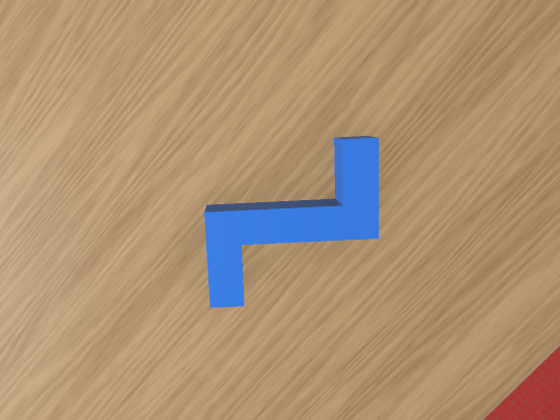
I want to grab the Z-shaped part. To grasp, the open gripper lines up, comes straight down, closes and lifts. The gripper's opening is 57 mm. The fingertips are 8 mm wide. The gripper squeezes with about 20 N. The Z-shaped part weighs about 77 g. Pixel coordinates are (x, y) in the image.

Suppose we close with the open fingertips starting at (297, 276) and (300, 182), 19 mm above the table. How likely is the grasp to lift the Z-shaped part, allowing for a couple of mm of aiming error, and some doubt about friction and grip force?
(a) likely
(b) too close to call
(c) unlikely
a
